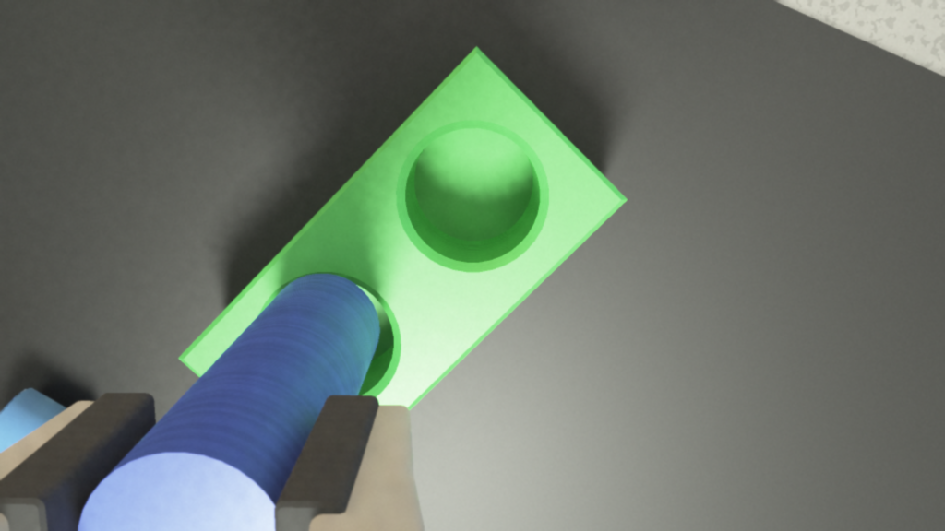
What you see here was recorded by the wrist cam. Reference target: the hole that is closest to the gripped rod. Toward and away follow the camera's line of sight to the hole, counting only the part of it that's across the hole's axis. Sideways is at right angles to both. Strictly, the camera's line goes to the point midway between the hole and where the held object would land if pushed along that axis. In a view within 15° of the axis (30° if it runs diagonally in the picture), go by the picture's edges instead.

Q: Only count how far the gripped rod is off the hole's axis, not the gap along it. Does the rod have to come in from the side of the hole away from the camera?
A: No
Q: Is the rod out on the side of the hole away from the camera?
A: No
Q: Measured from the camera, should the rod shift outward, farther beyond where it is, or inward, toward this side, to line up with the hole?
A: Outward
